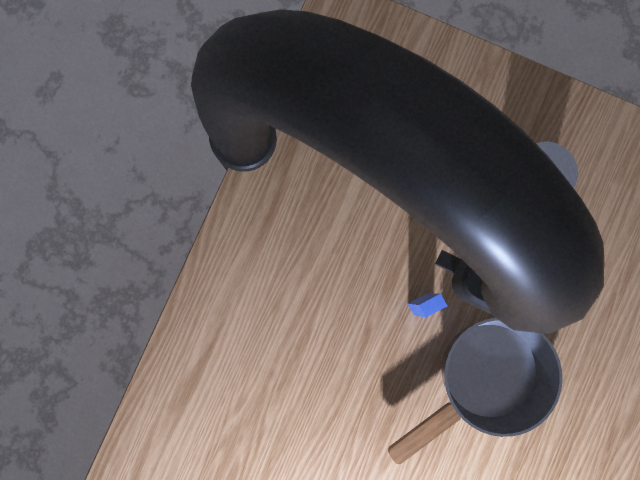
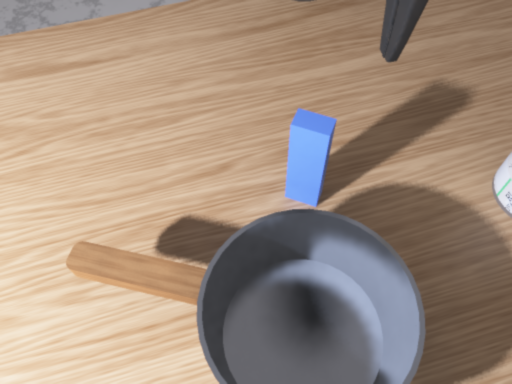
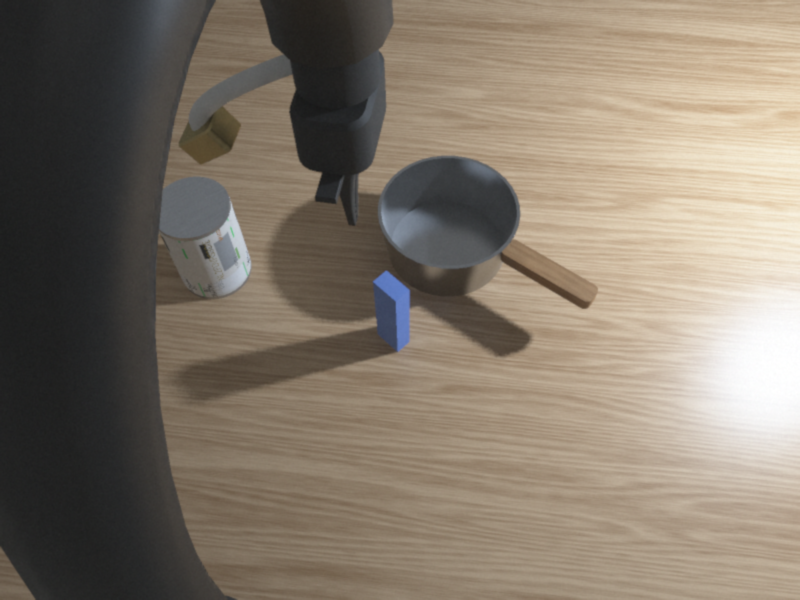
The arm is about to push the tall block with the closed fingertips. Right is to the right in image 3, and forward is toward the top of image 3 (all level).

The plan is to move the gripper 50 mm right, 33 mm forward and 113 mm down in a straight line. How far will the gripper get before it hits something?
About 115 mm
